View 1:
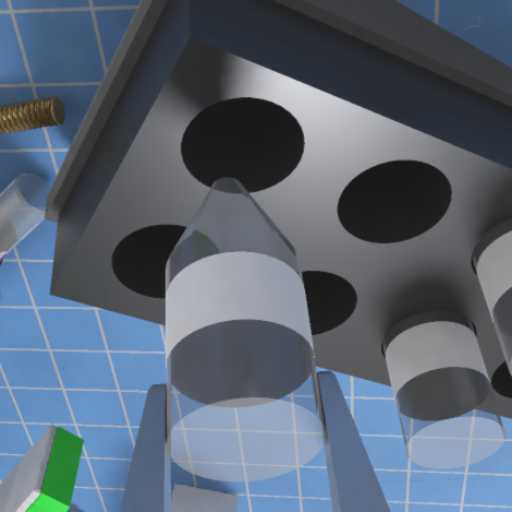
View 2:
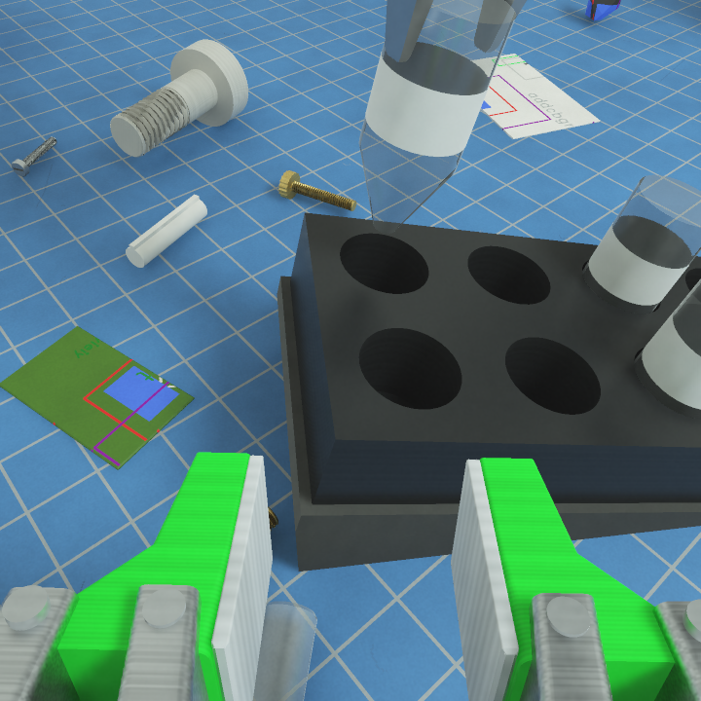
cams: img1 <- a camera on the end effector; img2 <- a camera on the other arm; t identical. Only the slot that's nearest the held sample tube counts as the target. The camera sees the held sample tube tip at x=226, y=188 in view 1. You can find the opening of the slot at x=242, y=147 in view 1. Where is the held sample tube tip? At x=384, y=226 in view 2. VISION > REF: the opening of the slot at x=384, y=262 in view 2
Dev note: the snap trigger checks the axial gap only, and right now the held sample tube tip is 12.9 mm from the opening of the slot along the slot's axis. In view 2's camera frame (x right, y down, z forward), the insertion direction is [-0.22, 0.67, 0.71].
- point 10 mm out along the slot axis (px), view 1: x=246, y=180
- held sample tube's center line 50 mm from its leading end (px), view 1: x=243, y=404
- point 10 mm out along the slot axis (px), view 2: x=394, y=233
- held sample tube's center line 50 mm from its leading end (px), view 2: x=447, y=31
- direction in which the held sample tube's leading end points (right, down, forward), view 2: [-0.22, 0.67, 0.71]
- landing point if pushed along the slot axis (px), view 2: x=372, y=264
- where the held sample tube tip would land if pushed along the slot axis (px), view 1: x=223, y=146
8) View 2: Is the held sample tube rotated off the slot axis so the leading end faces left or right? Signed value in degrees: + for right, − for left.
0.0
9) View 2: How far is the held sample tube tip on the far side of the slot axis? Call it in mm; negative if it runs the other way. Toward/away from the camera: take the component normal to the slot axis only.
-2.6
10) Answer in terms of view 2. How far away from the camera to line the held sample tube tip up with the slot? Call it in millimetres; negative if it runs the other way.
2.6
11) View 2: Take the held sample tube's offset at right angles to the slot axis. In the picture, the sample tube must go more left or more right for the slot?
More right
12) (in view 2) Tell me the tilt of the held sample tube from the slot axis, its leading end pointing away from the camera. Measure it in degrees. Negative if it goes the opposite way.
0.0
